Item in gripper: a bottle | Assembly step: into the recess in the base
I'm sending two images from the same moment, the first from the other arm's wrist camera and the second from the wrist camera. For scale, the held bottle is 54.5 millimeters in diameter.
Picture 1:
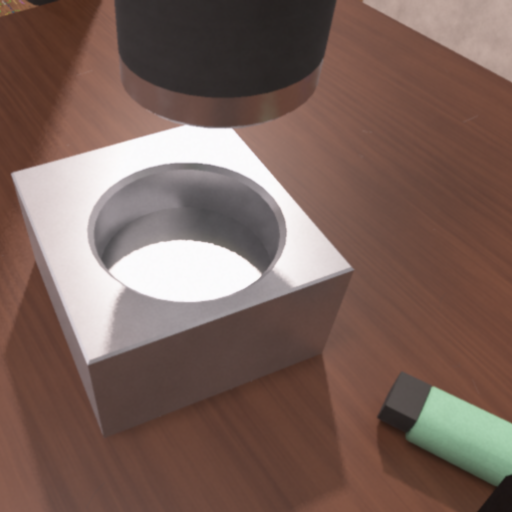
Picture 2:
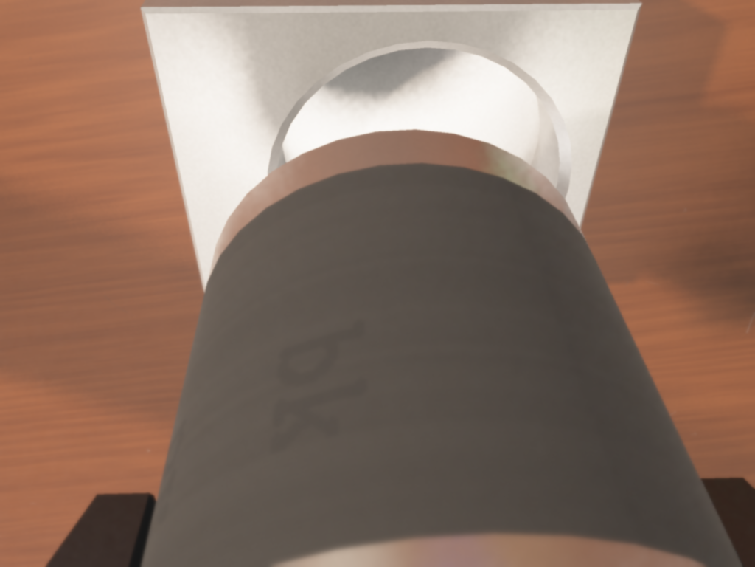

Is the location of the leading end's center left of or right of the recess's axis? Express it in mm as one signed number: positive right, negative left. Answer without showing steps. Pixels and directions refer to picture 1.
7.4
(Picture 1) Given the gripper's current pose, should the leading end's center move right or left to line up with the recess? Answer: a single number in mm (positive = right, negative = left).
-7.4
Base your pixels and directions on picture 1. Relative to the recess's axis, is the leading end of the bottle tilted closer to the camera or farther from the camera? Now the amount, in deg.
0 deg
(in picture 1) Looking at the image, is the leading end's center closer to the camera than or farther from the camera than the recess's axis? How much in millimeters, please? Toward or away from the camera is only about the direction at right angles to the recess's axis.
Farther, 13.2 mm
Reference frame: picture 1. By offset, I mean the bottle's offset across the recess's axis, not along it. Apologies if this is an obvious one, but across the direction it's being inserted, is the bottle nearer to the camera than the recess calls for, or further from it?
further
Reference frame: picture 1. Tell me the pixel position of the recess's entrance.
(186, 224)
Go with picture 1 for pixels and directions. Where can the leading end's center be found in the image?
(217, 75)
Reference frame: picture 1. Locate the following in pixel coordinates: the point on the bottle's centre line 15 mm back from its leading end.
(221, 21)
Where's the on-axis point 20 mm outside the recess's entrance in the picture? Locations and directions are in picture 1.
(187, 175)
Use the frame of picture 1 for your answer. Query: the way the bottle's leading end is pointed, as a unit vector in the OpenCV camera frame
[0.03, 0.62, 0.78]
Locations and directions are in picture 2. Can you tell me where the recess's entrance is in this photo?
(419, 191)
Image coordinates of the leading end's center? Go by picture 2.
(397, 286)
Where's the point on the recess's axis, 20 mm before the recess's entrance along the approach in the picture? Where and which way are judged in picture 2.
(429, 249)
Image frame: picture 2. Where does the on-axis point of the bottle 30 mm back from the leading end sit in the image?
(415, 460)
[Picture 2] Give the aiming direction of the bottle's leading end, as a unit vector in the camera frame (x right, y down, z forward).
[-0.04, -0.66, 0.75]
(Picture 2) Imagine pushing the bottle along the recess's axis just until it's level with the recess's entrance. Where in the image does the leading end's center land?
(381, 139)
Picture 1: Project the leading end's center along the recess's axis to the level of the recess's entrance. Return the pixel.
(209, 198)
